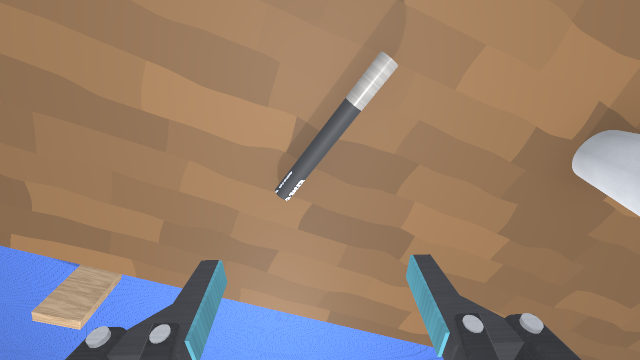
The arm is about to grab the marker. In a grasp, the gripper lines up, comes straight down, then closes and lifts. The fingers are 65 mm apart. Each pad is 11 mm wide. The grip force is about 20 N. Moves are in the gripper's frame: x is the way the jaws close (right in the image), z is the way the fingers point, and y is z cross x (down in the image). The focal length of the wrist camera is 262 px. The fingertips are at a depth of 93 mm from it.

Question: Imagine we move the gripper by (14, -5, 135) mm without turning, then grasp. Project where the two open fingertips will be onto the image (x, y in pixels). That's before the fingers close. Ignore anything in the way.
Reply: (290, 136) and (371, 135)

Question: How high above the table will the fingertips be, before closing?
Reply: 12 mm

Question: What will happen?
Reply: It slips out of the fingers as they lift.

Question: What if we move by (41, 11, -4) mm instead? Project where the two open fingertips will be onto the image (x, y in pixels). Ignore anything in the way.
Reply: (341, 299) and (518, 294)

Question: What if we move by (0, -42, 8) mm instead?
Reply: (208, 151) and (419, 147)
